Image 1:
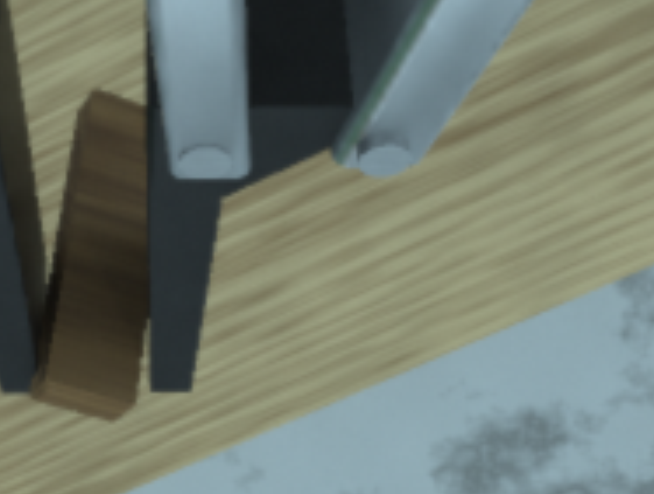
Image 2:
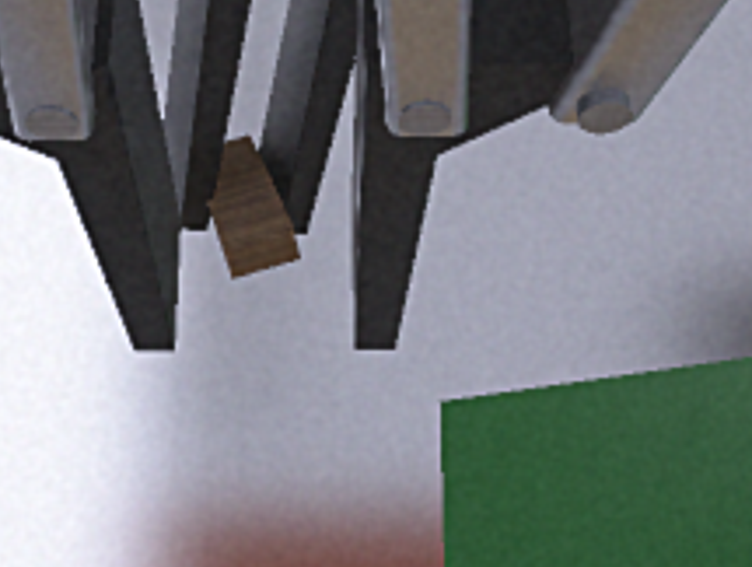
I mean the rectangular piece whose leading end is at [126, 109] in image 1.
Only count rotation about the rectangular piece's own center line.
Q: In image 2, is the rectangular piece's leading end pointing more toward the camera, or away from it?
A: toward
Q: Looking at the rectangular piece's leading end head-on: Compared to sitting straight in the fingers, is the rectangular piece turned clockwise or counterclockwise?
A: counterclockwise
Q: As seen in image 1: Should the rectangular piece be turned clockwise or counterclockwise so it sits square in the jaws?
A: counterclockwise
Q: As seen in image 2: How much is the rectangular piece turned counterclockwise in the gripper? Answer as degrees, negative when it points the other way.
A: 24
